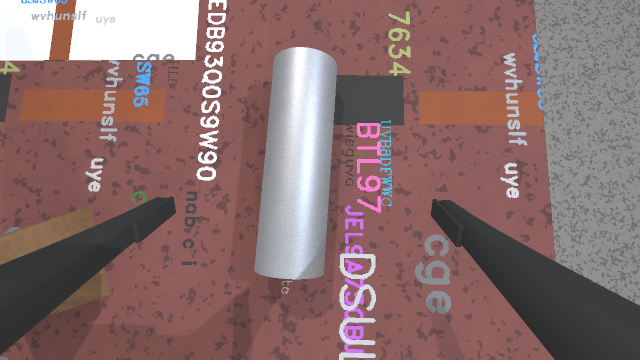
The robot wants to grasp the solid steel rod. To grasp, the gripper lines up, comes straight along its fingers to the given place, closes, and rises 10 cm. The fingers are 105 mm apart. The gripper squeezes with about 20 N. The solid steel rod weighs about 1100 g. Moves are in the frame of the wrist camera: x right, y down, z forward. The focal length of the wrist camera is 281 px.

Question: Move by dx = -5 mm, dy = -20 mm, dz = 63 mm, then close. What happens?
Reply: It's held firmly, and lifts cleanly.

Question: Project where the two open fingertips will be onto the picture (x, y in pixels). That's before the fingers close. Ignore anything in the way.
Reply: [218, 164] and [383, 165]

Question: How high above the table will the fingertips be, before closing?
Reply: 8 mm

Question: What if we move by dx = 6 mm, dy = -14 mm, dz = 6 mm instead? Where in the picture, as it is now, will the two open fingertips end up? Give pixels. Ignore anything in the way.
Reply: [195, 171] and [438, 172]

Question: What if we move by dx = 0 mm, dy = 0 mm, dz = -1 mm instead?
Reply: [174, 204] and [431, 207]

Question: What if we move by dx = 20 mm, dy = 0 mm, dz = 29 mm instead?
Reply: [243, 199] and [448, 201]

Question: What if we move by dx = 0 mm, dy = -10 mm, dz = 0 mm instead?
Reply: [175, 181] and [431, 183]
